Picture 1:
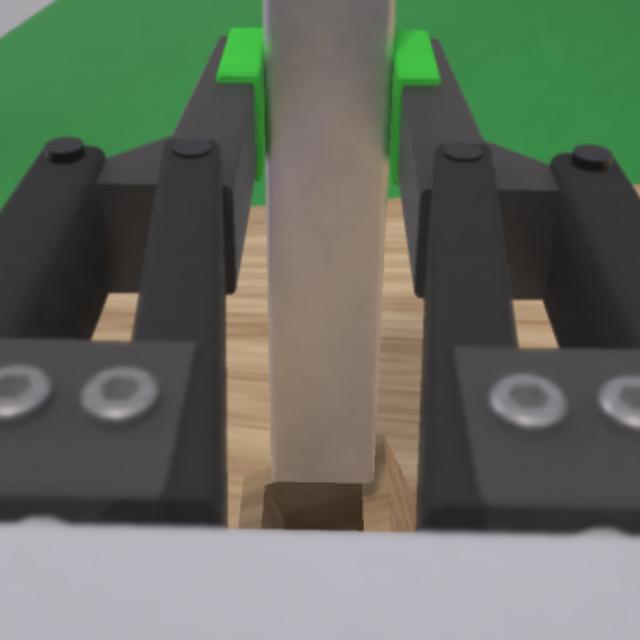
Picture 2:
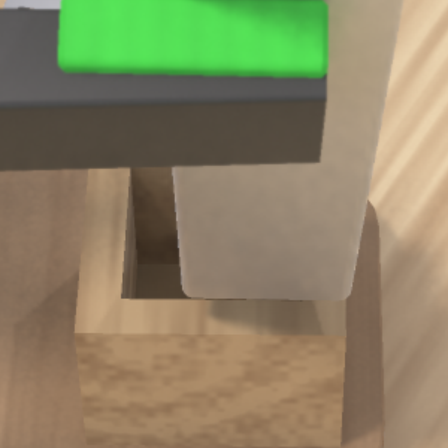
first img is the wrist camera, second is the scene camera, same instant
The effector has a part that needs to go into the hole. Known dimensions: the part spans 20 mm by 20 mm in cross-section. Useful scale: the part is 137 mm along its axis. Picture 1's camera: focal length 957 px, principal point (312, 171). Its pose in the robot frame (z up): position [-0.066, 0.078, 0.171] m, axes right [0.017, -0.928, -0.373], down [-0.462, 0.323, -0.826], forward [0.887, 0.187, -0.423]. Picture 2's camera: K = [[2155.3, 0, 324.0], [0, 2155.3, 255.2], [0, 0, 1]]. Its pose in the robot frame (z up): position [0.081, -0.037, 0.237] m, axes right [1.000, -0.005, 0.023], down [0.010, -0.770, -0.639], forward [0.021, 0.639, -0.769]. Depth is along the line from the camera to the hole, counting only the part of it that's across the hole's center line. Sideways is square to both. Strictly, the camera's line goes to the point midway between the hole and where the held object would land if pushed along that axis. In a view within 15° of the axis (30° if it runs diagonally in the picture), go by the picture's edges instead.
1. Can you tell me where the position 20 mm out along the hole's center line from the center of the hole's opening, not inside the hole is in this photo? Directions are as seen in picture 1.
(272, 441)
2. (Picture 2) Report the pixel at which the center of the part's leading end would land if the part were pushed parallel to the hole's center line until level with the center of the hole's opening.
(267, 270)
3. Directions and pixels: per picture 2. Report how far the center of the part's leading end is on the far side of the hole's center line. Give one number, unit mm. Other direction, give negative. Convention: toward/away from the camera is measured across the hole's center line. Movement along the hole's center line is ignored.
-6
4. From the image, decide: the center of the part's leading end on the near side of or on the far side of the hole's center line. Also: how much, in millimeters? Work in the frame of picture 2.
6 mm to the near side
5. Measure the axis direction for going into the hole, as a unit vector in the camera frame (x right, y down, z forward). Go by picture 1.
[0.37, 0.83, 0.42]
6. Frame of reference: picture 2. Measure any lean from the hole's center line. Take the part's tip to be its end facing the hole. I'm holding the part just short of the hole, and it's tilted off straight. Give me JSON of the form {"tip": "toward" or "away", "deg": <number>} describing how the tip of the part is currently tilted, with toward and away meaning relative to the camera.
{"tip": "away", "deg": 22}
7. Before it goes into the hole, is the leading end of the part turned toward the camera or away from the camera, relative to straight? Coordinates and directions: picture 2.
away
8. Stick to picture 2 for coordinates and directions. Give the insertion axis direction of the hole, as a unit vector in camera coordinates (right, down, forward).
[-0.02, 0.64, 0.77]
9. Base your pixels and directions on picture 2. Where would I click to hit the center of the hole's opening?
(214, 230)
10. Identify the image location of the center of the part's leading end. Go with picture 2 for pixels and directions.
(267, 218)
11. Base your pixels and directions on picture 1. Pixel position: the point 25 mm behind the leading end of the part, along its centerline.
(324, 345)
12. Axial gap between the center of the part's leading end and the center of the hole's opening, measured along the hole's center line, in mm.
10 mm
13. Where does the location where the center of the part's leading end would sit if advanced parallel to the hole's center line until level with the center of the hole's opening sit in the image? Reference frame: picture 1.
(340, 478)
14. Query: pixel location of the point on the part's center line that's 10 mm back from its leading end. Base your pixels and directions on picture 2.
(269, 191)
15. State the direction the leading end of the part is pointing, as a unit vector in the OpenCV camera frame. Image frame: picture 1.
[-0.01, 0.89, 0.45]
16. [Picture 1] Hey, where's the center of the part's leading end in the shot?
(322, 445)
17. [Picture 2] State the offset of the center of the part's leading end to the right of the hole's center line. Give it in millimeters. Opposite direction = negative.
+7
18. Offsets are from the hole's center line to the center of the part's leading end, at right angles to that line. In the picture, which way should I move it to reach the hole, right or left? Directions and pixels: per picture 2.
left
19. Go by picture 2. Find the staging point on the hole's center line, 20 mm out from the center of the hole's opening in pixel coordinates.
(211, 120)
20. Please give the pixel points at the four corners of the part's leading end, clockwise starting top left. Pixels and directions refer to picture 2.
(186, 138), (352, 141), (351, 300), (181, 297)
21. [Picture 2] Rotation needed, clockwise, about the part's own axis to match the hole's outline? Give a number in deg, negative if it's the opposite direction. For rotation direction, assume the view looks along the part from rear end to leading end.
0
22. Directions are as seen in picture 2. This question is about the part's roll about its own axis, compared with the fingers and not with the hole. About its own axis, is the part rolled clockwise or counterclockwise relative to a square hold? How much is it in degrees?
0 degrees
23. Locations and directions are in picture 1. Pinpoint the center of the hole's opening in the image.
(311, 512)
